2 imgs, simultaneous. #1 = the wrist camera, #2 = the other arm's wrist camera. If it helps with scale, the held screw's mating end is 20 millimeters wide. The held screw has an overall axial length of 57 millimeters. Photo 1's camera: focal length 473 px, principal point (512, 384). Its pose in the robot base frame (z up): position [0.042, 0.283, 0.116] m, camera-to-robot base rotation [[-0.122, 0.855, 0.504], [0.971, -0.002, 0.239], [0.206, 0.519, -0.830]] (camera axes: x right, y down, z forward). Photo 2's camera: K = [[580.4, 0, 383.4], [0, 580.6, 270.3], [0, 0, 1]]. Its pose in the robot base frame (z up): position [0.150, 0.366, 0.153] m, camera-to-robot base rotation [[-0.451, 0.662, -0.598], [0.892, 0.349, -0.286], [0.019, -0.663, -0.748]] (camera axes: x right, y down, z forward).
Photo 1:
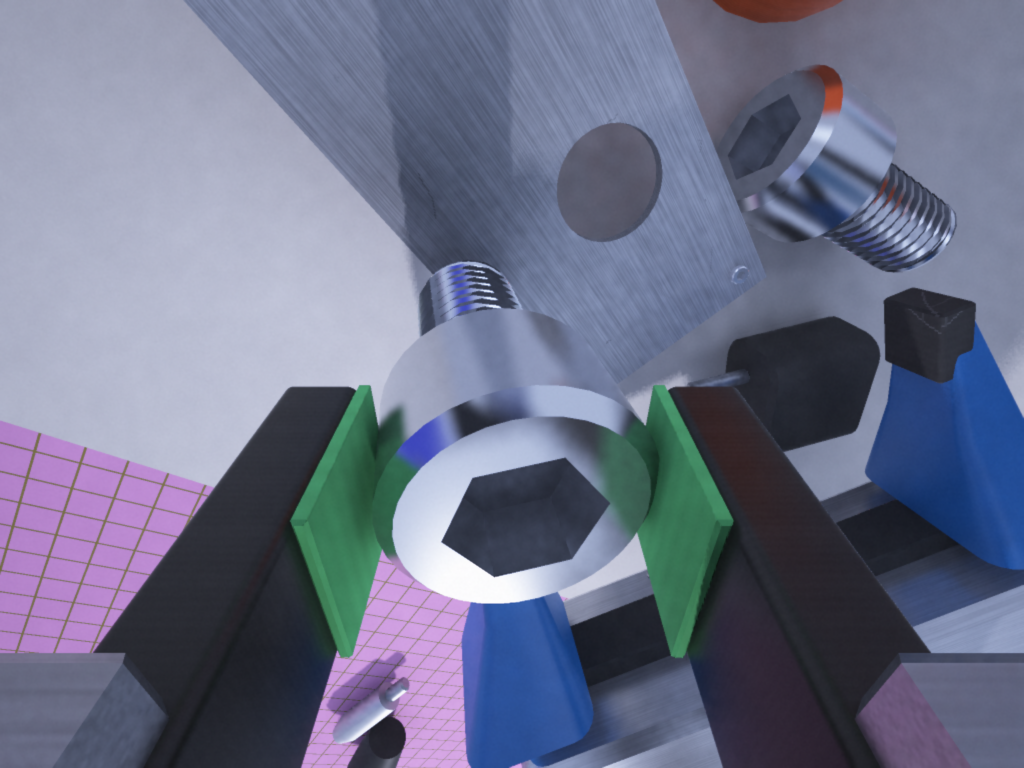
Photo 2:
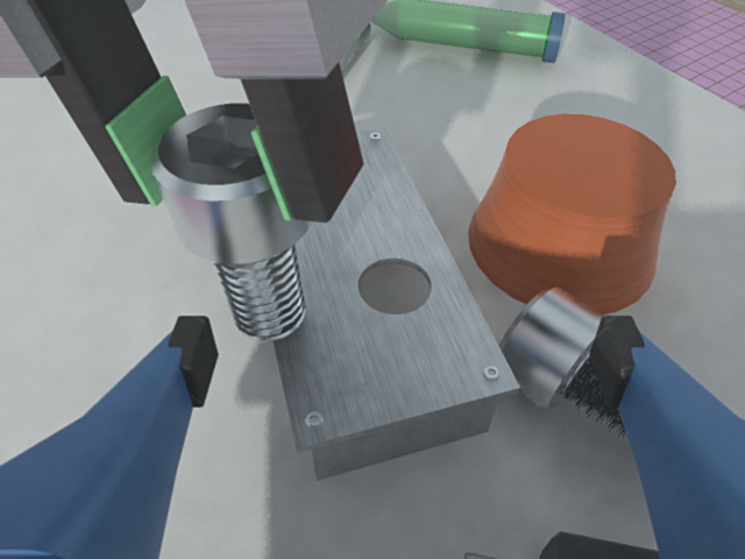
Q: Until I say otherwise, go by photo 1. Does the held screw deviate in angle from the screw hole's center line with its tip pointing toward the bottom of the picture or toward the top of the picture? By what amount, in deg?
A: 1 degree up

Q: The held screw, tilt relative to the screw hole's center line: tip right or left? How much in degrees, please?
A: 1 degree right

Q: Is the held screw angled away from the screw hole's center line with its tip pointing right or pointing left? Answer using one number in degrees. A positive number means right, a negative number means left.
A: 1

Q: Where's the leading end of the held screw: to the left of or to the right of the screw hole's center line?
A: left

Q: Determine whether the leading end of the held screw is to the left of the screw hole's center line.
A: yes

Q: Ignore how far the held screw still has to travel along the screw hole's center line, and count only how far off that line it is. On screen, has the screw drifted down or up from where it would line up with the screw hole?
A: Down

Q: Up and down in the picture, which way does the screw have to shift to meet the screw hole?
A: Up
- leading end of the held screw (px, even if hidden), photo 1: (467, 306)
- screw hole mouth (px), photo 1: (610, 186)
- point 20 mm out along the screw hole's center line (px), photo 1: (659, 208)
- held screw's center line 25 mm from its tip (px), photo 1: (484, 368)
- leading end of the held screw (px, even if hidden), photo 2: (270, 313)
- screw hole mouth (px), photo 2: (394, 285)
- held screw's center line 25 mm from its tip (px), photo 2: (254, 250)
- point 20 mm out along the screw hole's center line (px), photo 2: (397, 235)
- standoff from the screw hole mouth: 0.3 mm
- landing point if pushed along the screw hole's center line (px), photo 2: (270, 314)
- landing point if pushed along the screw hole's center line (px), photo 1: (466, 305)

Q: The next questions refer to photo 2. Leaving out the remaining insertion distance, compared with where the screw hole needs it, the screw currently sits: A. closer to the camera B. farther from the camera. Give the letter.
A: A

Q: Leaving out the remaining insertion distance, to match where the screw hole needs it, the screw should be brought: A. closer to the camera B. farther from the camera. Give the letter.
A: B
